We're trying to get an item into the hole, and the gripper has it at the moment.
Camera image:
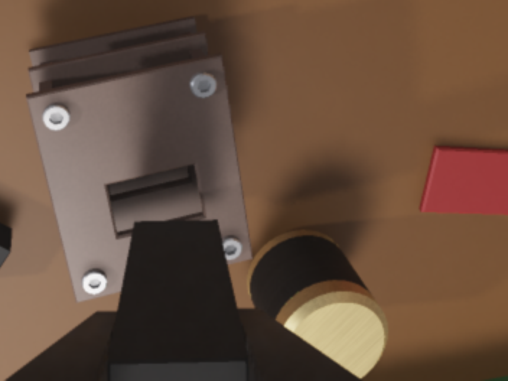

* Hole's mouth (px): (156, 201)
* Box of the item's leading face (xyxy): [136, 221, 216, 270]
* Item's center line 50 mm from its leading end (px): (177, 344)
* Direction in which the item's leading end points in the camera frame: [-0.02, -0.02, 1.00]
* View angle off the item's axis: 17°

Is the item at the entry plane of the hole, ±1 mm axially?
No
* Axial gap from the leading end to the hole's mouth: 10 mm
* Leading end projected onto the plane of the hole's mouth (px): (169, 221)

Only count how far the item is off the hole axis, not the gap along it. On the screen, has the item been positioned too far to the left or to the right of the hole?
It has been positioned too far to the right.

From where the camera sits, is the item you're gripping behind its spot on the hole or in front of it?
Behind

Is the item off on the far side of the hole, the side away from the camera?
Yes

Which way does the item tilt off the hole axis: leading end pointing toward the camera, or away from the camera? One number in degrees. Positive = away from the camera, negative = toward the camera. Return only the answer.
17

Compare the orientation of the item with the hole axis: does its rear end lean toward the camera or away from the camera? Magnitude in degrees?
Toward, 17°

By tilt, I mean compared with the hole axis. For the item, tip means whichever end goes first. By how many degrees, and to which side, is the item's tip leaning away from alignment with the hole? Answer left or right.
5 degrees, right

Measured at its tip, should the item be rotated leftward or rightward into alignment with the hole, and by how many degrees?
Leftward, 5°

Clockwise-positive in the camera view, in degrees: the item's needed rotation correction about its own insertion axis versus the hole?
-10°

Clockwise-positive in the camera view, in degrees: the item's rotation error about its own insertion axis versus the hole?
10°
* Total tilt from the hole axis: 18°
